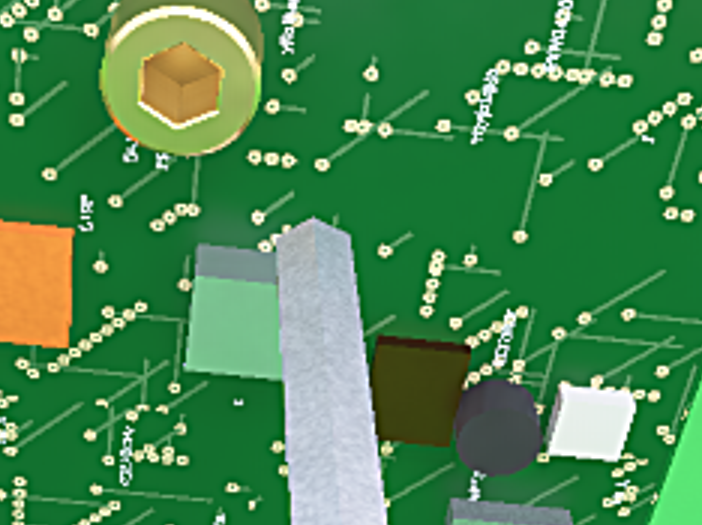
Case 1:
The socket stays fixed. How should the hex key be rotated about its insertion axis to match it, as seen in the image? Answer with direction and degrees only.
clockwise 8 degrees

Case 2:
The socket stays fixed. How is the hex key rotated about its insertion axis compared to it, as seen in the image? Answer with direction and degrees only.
counterclockwise 8 degrees

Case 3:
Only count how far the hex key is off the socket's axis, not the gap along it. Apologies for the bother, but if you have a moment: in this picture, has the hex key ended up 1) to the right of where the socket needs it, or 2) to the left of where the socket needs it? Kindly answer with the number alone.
1

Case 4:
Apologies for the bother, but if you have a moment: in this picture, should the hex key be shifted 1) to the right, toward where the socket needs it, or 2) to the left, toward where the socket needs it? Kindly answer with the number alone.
2

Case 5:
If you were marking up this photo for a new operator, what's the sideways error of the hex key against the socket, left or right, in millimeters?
Right, 9.1 mm

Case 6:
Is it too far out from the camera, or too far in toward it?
Too far out from the camera, 6.0 mm.

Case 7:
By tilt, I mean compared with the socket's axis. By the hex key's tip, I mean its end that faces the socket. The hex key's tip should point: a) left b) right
b

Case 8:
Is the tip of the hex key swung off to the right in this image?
No.

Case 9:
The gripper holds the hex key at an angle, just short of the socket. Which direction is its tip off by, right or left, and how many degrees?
Left, 2 degrees
